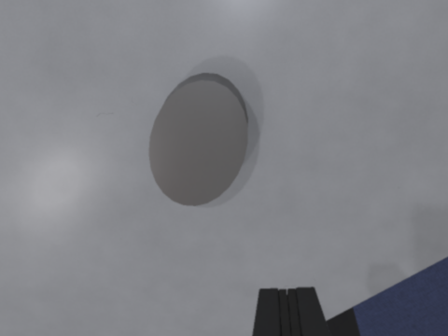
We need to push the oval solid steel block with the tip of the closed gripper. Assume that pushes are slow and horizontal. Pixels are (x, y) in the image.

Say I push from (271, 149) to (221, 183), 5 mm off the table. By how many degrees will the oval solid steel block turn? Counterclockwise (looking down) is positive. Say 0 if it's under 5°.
-28
